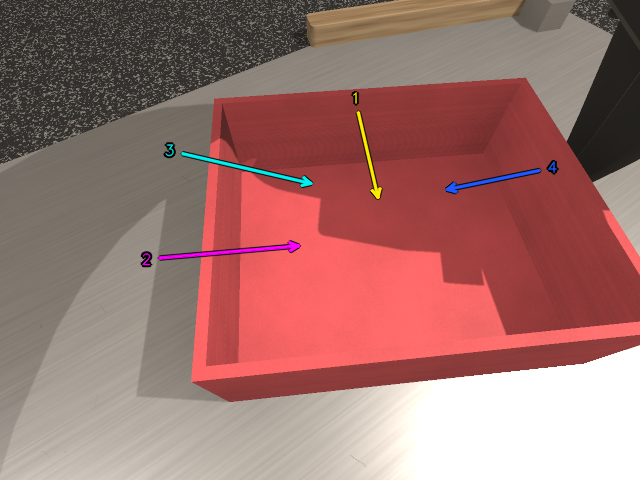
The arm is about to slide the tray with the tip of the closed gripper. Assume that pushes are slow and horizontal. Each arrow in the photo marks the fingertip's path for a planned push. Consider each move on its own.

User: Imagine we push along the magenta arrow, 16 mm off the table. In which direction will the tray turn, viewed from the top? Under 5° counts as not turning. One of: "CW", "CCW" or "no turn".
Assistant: no turn

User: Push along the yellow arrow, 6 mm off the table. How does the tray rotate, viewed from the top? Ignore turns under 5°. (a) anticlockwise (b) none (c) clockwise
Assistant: b
